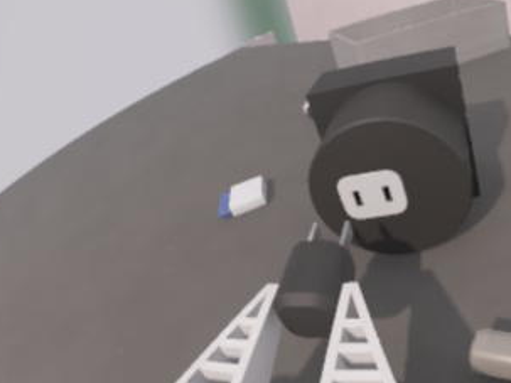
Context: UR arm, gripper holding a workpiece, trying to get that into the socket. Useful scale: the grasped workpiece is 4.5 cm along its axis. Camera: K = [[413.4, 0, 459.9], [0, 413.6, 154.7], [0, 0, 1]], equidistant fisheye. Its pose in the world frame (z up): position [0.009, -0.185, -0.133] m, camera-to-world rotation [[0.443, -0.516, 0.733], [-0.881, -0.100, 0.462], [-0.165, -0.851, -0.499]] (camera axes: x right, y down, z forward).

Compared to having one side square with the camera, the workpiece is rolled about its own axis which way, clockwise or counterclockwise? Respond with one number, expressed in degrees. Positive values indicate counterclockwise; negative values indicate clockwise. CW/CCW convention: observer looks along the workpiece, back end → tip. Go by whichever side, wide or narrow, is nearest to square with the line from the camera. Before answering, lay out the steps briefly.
Across its tip, its midline runs from (316, 228) to (351, 226)
Square to the camera, that would run from (315, 222) to (351, 233)
So it's rolled about 27° counterclockwise
Answer: 27
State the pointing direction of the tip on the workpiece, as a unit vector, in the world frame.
[0.87, 0.50, 0.00]
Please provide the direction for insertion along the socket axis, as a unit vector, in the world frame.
[0.87, 0.49, 0.00]
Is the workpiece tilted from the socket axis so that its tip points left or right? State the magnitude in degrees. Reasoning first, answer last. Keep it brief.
Tip at (333, 227)
30 mm back along its center line: (317, 286)
If it were straight, that would be at (316, 286)
The difference has a component of 0.3 px right
At about 3.05 px/mm, that's 0.3 / 3.05 = 0.1 mm
Its back end leans asin(0.1 / 30) = 0° that way
Answer: 0°
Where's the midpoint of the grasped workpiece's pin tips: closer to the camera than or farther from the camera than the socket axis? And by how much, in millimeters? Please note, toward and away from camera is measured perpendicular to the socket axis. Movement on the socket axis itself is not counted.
6.1 mm farther
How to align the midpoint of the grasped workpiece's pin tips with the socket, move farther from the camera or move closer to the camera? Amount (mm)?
6.1 mm closer
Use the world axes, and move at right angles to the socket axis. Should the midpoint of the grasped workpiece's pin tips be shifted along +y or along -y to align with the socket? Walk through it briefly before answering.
Move right ≈ 11.8 mm, along [0.43, -0.76, -0.49]
Move farther from the camera ≈ -6.1 mm, along [-0.24, 0.43, -0.87]
y: 11.8 × -0.76 + -6.1 × 0.43 = -11.6 mm
Answer: -y
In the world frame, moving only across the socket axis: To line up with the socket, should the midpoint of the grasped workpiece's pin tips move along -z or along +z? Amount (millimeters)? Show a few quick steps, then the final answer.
Move right ≈ 11.8 mm, along [0.43, -0.76, -0.49]
Move farther from the camera ≈ -6.1 mm, along [-0.24, 0.43, -0.87]
z: 11.8 × -0.49 + -6.1 × -0.87 = -0.5 mm
Answer: 0.5 mm -z
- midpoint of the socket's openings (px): (372, 196)
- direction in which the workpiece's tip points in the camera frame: [-0.06, -0.50, 0.87]
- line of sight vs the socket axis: 37°
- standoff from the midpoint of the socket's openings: 17.9 mm
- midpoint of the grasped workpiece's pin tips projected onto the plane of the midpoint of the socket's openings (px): (341, 200)
